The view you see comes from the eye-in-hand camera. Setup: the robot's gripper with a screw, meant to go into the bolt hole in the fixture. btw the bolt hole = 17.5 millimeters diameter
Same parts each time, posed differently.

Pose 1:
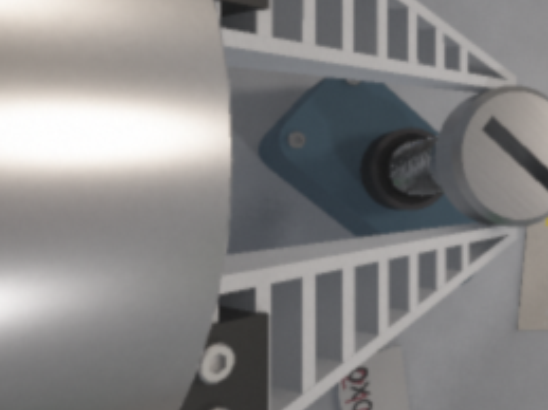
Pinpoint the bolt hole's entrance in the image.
(412,168)

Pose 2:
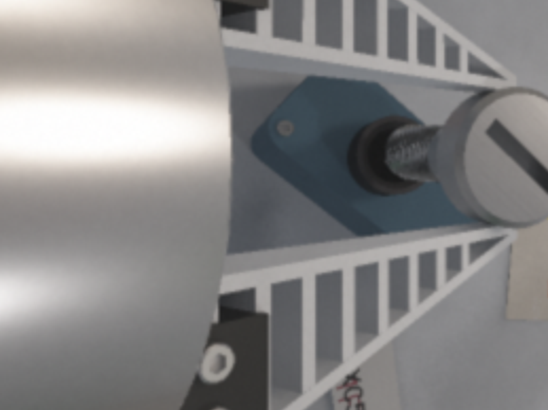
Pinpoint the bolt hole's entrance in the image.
(397,154)

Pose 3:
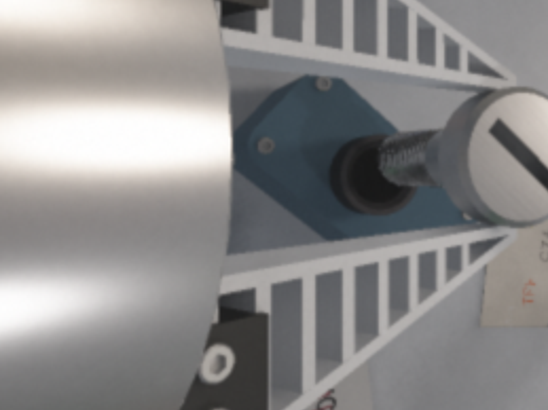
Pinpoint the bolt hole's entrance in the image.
(381,174)

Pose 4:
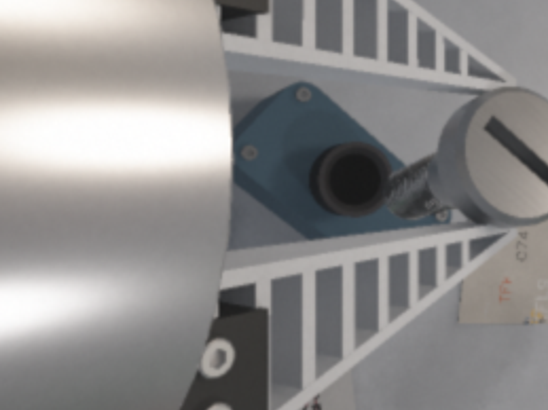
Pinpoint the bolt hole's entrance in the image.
(357,179)

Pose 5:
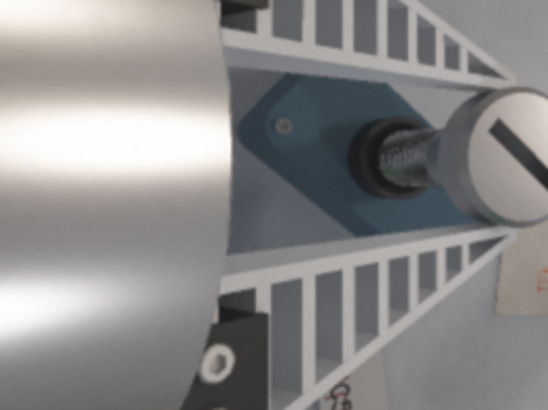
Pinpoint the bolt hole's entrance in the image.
(401,158)

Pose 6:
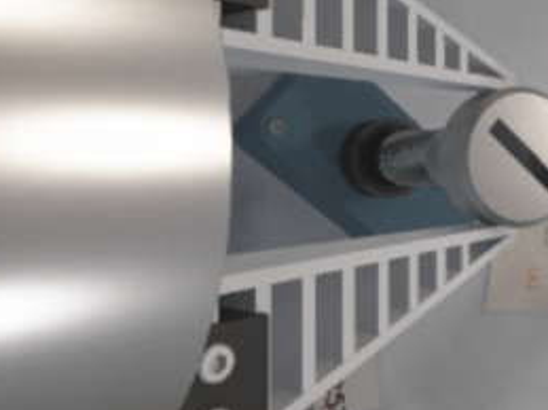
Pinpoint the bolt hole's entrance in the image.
(391,158)

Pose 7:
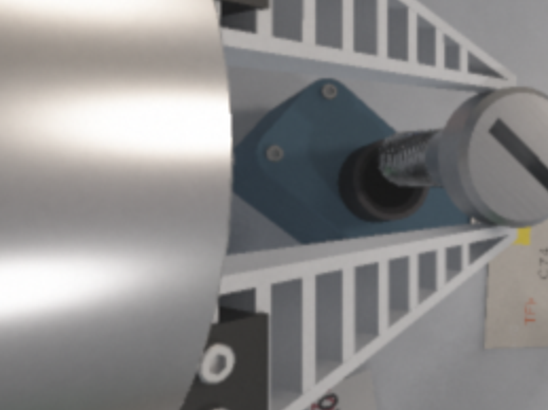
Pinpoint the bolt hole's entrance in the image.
(393,179)

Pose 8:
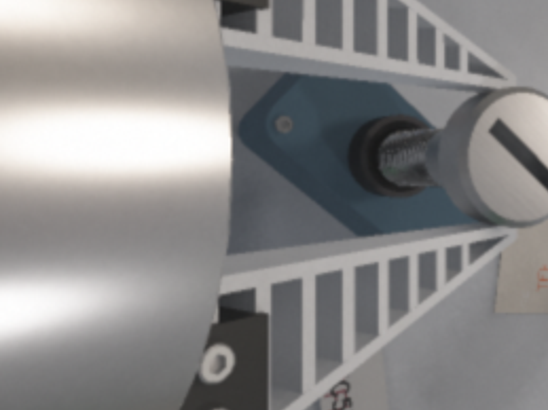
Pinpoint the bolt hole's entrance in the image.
(401,156)
